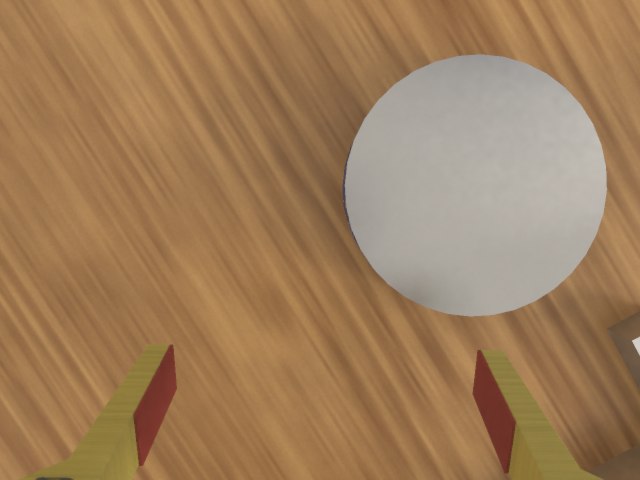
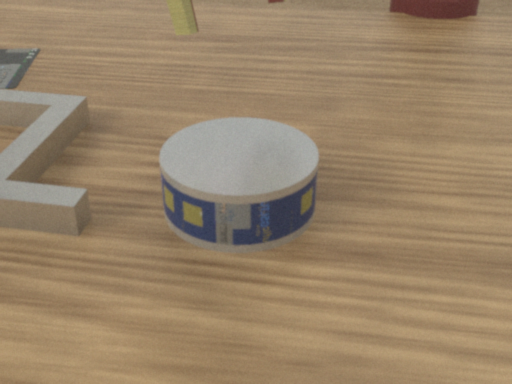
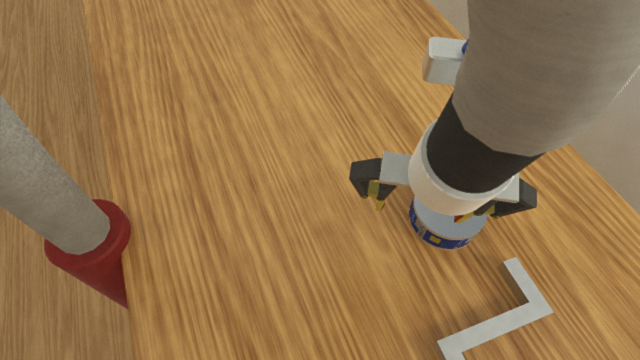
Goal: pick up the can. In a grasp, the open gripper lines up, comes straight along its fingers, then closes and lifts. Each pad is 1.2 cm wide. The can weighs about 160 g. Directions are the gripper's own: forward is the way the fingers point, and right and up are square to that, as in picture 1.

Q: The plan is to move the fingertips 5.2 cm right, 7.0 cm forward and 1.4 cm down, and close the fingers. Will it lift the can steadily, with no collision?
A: No

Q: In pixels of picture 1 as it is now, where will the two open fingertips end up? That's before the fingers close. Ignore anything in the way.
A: [368, 299] and [567, 302]

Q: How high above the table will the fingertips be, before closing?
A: 1.6 cm
